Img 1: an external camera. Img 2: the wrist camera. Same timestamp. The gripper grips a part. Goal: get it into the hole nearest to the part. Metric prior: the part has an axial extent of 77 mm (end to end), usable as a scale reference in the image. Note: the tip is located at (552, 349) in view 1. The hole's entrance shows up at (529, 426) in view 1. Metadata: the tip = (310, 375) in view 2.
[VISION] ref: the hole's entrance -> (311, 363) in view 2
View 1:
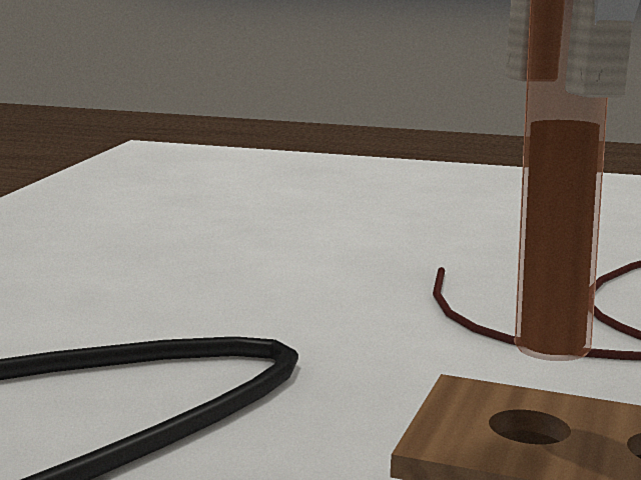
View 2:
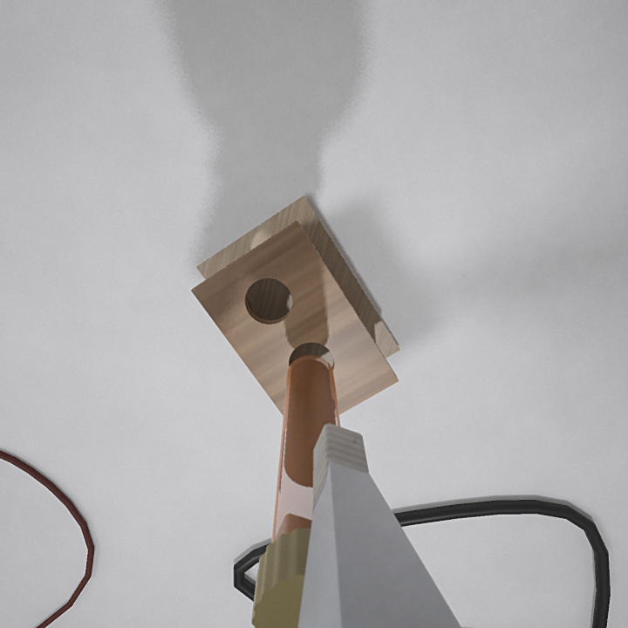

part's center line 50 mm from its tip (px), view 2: (312, 488)

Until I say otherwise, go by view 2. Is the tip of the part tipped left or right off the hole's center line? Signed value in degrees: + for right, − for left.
-1.0

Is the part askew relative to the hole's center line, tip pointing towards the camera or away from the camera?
towards

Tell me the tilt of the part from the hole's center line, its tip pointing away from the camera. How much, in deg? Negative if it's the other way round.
-1.8
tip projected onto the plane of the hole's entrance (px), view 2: (310, 354)
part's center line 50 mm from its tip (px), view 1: (567, 81)
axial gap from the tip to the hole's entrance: 17.0 mm

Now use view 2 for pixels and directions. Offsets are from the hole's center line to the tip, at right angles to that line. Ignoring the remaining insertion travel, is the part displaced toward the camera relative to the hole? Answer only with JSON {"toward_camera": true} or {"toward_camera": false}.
{"toward_camera": true}

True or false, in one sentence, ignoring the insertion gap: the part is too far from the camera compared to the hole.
False, it is not too far from the camera.
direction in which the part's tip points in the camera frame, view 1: [0.00, 0.97, 0.24]
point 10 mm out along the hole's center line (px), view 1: (533, 378)
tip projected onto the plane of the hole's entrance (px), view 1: (544, 432)
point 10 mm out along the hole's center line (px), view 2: (311, 376)

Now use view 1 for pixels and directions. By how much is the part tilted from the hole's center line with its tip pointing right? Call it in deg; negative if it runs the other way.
2.1
